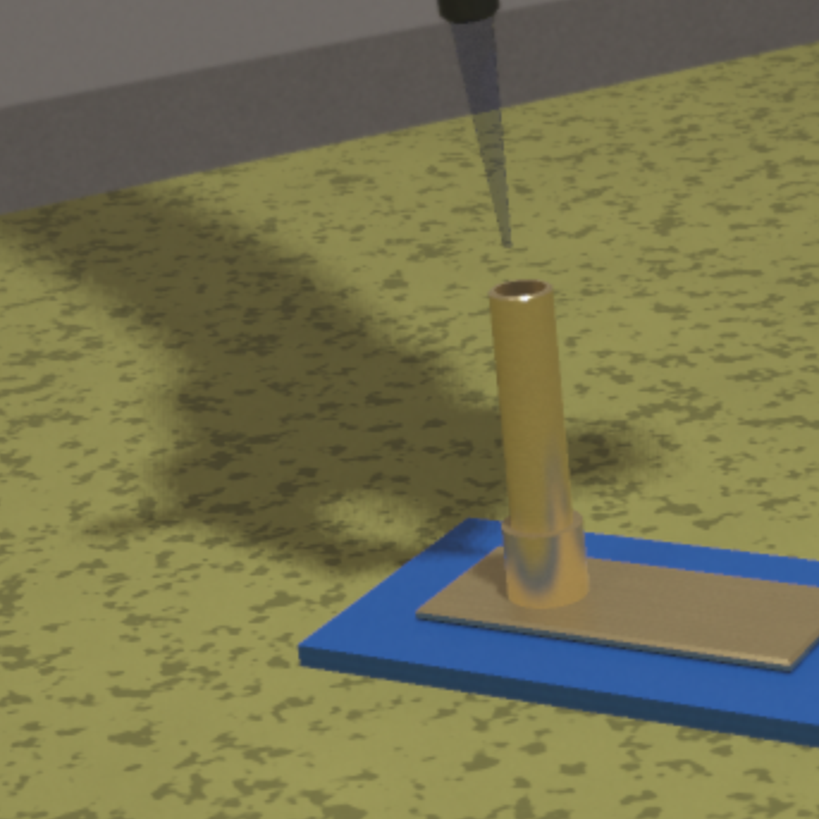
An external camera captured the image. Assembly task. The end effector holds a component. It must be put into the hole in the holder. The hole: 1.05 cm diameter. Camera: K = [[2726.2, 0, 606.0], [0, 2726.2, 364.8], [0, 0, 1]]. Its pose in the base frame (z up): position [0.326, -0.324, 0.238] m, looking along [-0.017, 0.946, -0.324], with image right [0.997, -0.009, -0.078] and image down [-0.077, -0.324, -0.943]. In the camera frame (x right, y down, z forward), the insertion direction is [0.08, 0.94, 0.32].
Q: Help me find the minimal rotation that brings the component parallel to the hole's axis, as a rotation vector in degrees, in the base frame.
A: [-6, 3, 0]
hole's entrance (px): (520, 288)
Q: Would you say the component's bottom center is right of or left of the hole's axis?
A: left
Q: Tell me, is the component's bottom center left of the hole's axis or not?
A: yes
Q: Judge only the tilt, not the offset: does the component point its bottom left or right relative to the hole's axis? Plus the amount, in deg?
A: right, 3 degrees
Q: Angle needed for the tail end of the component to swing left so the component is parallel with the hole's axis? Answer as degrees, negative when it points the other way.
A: -3
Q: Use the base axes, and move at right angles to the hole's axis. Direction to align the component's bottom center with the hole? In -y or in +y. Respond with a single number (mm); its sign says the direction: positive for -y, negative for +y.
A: +10.8
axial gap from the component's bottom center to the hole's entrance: 5.7 mm
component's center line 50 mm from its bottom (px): (470, 15)
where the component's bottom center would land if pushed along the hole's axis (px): (510, 273)
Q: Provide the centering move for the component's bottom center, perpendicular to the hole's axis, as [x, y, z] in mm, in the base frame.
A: [2.4, -10.8, 0.0]
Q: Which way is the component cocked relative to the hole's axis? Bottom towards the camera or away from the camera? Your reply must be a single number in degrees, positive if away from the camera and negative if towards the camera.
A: +6
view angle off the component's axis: 68 degrees
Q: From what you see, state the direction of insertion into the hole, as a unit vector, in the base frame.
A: [0.00, 0.00, -1.00]
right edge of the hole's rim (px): (546, 285)
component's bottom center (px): (507, 246)
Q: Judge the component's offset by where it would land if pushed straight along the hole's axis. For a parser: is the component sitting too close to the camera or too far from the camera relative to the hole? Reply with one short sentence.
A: It is too far from the camera.
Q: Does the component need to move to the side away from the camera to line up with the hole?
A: No
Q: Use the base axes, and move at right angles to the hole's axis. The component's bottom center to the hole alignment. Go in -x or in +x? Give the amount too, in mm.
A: +x, 2.4 mm
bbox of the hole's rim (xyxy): [494, 280, 546, 296]
